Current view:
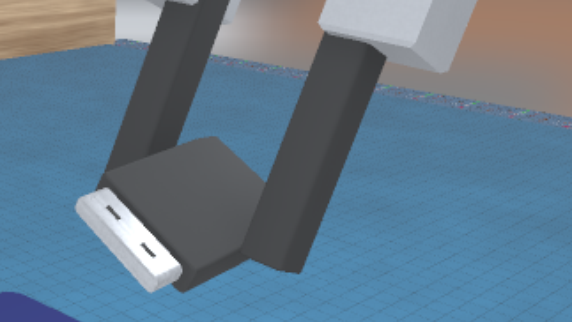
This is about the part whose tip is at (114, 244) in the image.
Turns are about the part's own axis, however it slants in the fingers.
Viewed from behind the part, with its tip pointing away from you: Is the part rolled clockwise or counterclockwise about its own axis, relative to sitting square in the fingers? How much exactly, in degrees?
Counterclockwise, 23°
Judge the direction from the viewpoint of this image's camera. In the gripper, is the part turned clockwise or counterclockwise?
Clockwise
